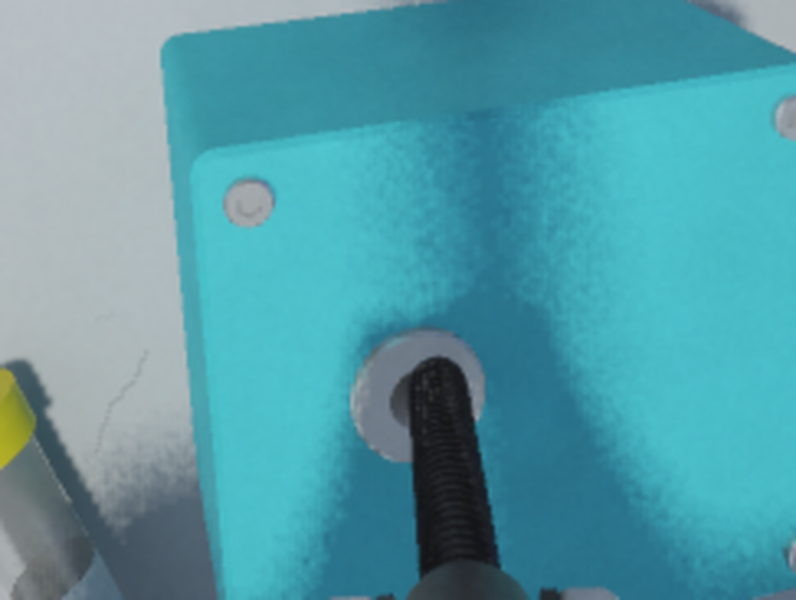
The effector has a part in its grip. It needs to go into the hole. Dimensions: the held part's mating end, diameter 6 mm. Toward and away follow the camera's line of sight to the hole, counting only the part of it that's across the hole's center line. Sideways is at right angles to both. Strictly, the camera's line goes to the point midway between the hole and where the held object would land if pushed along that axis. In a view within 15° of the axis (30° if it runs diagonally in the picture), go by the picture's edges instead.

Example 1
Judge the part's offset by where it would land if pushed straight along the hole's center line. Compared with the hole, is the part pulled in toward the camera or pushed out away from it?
Pulled in
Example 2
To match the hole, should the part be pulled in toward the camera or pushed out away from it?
Pushed out
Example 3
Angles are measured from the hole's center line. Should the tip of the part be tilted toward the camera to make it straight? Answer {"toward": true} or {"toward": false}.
{"toward": true}
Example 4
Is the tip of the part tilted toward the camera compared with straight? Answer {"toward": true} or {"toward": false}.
{"toward": false}
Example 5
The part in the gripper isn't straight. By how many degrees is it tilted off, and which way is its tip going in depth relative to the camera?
11.9°, tip away from the camera
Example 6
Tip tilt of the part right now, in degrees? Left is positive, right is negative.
-8.7°
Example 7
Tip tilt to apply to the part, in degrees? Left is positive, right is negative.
+8.7°
